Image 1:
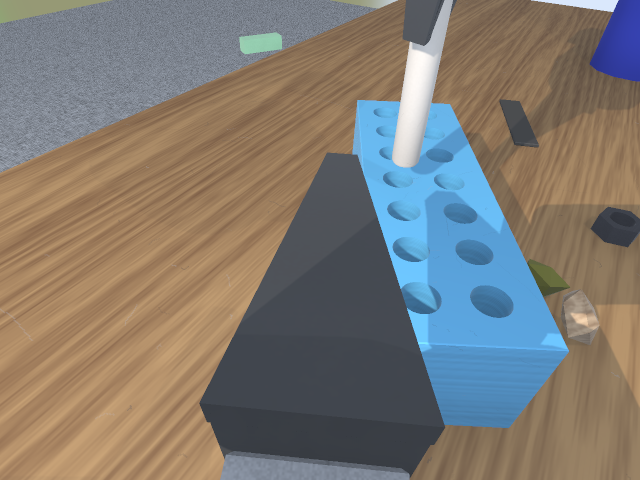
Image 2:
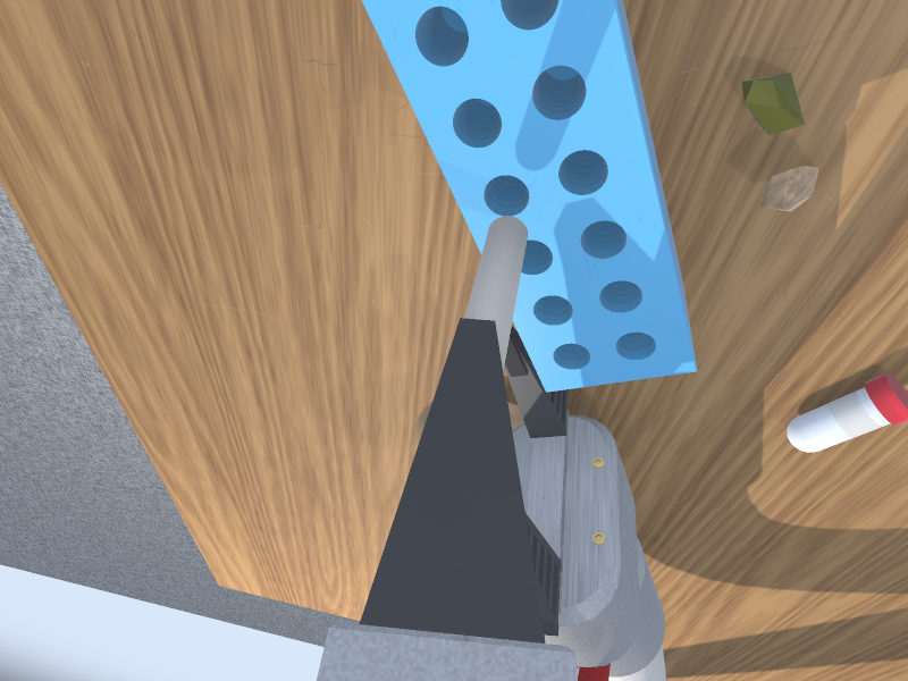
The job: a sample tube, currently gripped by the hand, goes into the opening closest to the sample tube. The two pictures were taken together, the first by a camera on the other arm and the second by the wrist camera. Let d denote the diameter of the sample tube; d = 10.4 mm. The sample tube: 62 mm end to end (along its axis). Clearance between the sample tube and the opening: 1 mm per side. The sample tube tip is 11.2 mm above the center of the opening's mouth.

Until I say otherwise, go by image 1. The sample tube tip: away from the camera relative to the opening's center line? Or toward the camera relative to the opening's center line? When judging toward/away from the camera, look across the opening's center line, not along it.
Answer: toward

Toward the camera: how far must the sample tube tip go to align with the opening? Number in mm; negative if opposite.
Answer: -4

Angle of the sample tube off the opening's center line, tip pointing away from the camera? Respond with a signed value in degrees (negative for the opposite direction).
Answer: +2

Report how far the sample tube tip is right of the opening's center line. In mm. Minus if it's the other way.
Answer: +1

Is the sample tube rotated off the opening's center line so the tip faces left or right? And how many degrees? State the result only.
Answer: right, 1 degree
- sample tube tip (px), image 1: (405, 160)
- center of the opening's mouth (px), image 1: (397, 179)
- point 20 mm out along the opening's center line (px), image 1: (406, 134)
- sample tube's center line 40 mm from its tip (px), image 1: (424, 53)
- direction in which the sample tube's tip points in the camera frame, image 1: [-0.01, 0.72, 0.69]
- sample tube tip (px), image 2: (508, 231)
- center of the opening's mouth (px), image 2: (506, 196)
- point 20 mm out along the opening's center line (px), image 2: (496, 236)
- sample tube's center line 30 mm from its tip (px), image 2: (491, 307)
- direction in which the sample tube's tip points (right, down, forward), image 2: [0.20, -0.71, 0.68]
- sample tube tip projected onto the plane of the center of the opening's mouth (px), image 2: (513, 209)
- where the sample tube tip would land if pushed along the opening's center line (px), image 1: (400, 185)

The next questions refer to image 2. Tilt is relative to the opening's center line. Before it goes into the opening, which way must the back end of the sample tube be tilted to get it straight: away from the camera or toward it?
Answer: The back end must be tilted 2° toward the camera.

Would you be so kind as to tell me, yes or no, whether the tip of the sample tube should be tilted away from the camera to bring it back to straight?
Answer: Yes
